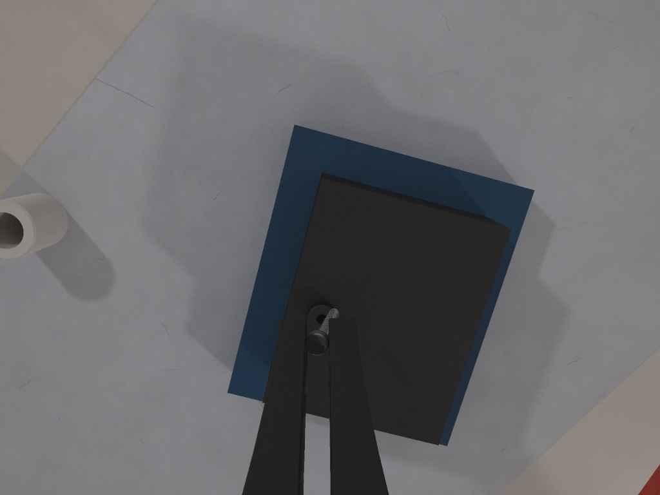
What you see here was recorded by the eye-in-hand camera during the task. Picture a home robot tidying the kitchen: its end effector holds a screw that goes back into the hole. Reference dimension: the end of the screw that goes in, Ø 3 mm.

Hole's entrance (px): (321, 319)
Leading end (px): (334, 313)
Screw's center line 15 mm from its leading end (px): (324, 331)
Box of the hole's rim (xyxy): [316, 314, 327, 324]
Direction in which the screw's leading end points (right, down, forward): [0.19, -0.19, 0.96]
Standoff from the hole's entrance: 14.6 mm
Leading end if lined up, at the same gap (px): (321, 335)
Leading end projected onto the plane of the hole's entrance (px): (333, 298)
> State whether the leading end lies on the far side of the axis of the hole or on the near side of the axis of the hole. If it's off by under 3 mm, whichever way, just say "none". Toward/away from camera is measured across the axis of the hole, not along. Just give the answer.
Near side
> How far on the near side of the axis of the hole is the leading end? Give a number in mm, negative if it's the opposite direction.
6.7
